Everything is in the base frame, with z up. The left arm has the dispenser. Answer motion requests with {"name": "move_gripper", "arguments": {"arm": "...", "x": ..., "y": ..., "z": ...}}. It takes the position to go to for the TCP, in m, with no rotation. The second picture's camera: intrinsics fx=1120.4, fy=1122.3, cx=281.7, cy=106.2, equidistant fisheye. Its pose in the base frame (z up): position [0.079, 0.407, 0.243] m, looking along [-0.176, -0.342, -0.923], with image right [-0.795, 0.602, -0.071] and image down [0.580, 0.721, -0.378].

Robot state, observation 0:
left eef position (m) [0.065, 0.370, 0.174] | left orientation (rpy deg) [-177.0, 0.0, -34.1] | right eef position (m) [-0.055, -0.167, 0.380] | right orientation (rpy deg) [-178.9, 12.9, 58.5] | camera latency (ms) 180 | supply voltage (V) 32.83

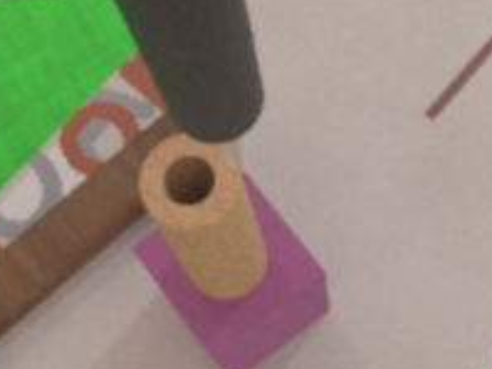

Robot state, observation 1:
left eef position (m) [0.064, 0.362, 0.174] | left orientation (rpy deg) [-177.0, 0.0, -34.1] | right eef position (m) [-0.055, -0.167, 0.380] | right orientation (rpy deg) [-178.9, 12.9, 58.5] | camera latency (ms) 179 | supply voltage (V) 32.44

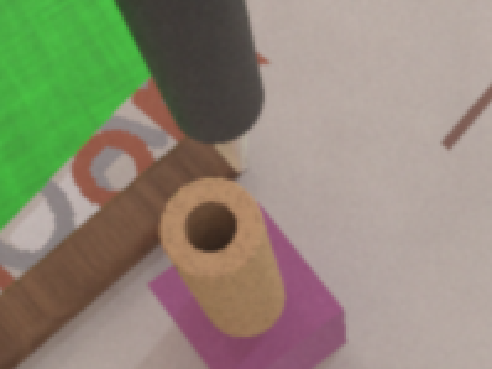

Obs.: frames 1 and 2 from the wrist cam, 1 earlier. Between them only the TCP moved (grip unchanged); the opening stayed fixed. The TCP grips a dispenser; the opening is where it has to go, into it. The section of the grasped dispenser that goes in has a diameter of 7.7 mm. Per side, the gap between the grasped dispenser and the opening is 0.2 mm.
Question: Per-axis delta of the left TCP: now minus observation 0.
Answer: [-0.001, -0.008, 0.000]
